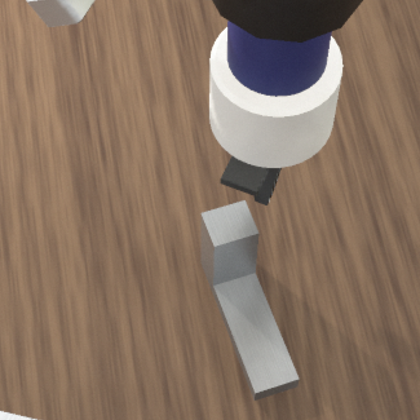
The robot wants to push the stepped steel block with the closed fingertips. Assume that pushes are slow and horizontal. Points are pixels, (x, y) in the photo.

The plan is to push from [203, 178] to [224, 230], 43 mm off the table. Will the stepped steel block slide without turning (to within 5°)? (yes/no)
yes
